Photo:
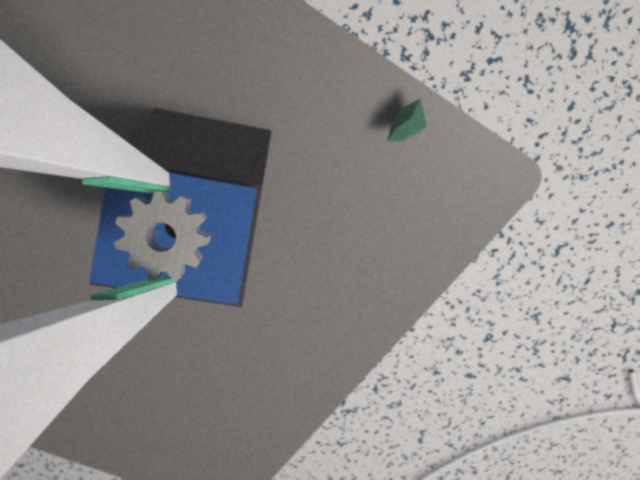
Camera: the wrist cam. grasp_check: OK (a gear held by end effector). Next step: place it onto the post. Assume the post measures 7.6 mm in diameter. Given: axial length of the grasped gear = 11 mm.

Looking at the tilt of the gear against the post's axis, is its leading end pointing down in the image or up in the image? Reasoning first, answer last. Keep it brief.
Leading end at [167, 233]
10 mm back along its center line: [161, 236]
If it were straight, that would be at [161, 234]
The difference has a component of 2.5 px down in the image
At about 3.25 px/mm, that's 2.5 / 3.25 = 0.8 mm
Its back end leans asin(0.8 / 10) = 5° that way, so its leading end points up in the image
Answer: up
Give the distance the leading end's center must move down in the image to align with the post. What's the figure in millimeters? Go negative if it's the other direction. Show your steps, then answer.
Leading end at [167, 233], post at [176, 227]
Gap along the axis ≈ 1.2 mm
Pushed straight on, it lands at [167, 233]
Its miss has a component of 6.8 px down in the image
Scale that way ≈ 3.04 px/mm
Offset = 6.8 / 3.04 = 2.2 mm
Answer: -2.2
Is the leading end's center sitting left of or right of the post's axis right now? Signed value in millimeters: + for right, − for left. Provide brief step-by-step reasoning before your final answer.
Leading end at [167, 233], post at [176, 227]
Gap along the axis ≈ 1.2 mm
Pushed straight on, it lands at [167, 233]
Its miss has a component of 9.1 px left
Scale that way ≈ 3.12 px/mm
Offset = 9.1 / 3.12 = 2.9 mm
Answer: -2.9
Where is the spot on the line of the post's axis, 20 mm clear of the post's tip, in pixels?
[166, 226]
